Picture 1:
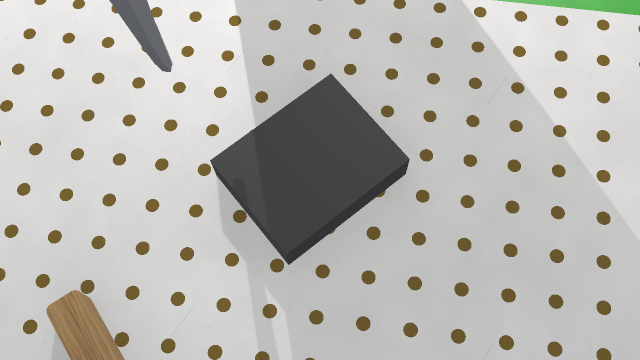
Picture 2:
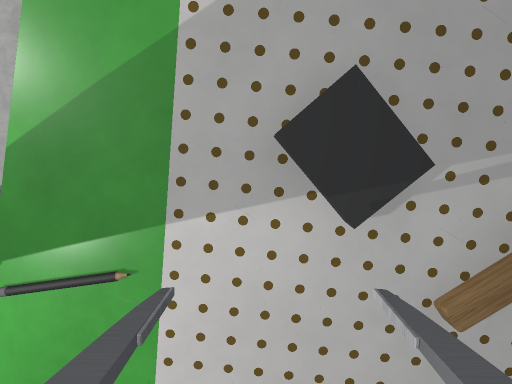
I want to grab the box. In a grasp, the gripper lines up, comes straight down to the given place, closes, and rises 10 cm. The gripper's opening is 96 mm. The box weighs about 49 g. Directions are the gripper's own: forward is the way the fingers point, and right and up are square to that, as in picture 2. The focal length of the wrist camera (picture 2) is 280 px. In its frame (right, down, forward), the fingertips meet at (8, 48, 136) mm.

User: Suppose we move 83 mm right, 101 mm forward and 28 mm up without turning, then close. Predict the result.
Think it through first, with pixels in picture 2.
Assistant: Open fingertips: (310, 202) and (428, 202)
Their height above the table: 12 mm
Way in: clear.
The fingers overlap it by 14 mm from their tips.
They meet a corner or a slope.
That's too steep for friction to hold.
Answer: It slips out as the fingers close.

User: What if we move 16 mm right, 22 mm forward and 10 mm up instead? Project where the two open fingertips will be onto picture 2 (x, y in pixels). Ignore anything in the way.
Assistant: (214, 255) and (386, 256)

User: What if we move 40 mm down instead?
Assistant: (177, 365) and (369, 368)

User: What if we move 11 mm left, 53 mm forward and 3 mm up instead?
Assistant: (183, 249) and (325, 249)

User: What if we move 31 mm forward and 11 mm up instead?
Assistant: (190, 249) and (353, 250)

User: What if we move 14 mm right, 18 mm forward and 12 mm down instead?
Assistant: (210, 297) and (385, 298)

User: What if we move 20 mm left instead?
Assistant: (133, 291) and (330, 292)

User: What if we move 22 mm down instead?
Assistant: (176, 332) and (370, 334)
